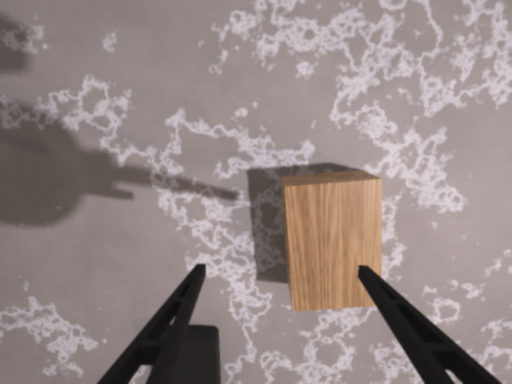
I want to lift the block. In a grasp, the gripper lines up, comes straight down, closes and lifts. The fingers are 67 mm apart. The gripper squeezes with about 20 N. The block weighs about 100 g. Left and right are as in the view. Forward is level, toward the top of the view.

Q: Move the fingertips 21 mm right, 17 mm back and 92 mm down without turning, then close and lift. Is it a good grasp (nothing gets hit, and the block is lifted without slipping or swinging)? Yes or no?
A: No

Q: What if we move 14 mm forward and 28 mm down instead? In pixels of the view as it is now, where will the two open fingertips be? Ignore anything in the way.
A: [214, 218] and [343, 219]

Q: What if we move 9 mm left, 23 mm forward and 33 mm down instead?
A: [198, 199] and [324, 200]
